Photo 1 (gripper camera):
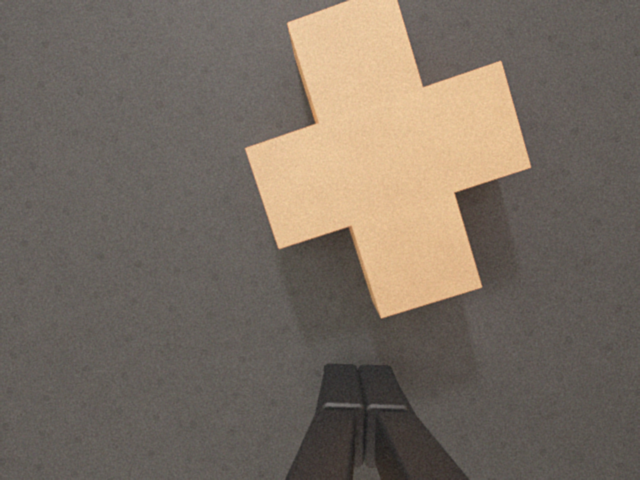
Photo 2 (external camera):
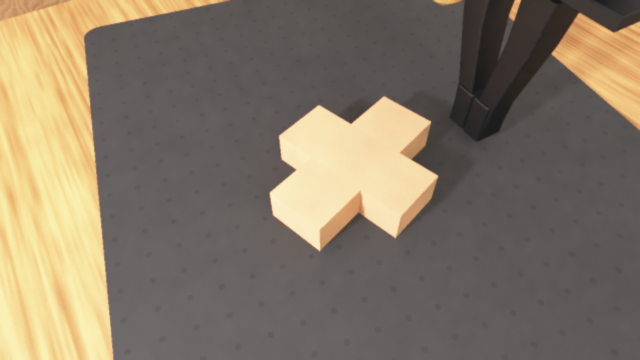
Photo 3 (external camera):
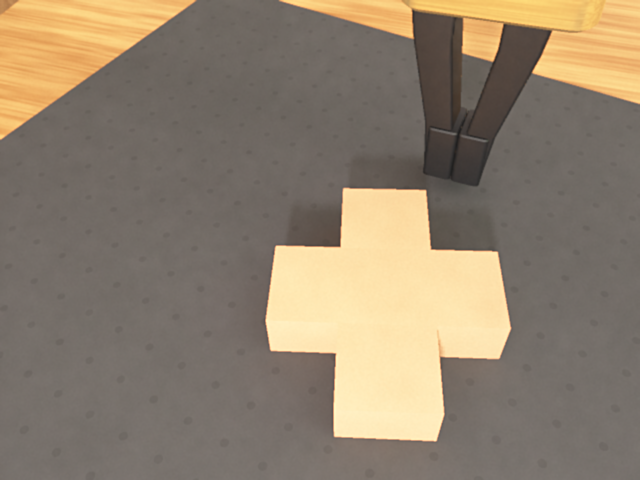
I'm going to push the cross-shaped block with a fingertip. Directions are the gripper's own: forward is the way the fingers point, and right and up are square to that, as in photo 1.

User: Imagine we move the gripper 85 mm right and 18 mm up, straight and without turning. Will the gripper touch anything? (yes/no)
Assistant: no

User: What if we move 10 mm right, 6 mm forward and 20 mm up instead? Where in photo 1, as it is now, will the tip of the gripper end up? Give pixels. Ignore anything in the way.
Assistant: (388, 323)
